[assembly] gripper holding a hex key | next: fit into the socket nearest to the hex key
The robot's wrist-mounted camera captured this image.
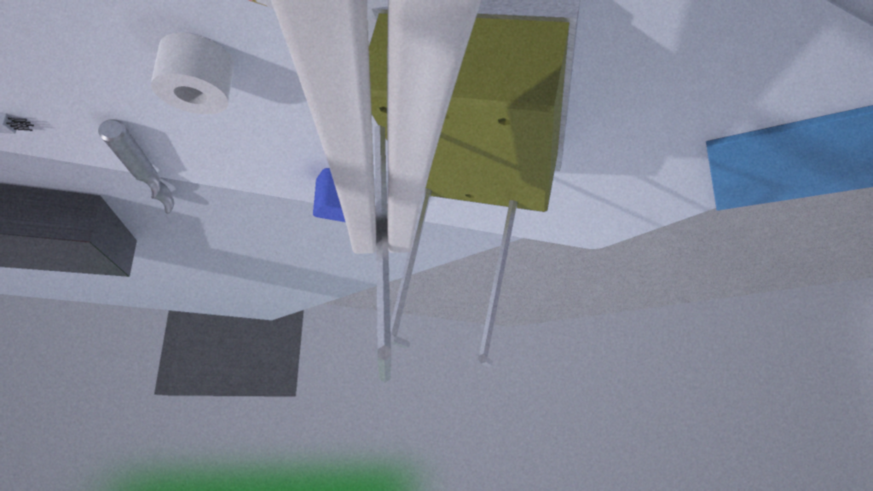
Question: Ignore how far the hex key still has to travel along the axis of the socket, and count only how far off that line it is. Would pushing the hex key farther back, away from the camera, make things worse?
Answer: No
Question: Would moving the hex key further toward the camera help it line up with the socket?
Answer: No
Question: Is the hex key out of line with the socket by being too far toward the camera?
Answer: Yes
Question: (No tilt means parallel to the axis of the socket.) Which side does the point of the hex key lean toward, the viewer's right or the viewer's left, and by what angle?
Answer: The viewer's left, 13°
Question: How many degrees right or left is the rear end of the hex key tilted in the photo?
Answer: 13° right.
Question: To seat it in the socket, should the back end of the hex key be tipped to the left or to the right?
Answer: left
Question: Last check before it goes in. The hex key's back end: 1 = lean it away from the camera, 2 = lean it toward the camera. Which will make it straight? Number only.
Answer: 1
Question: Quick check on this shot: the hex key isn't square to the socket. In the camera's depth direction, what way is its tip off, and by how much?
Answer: Away from the camera, 16°
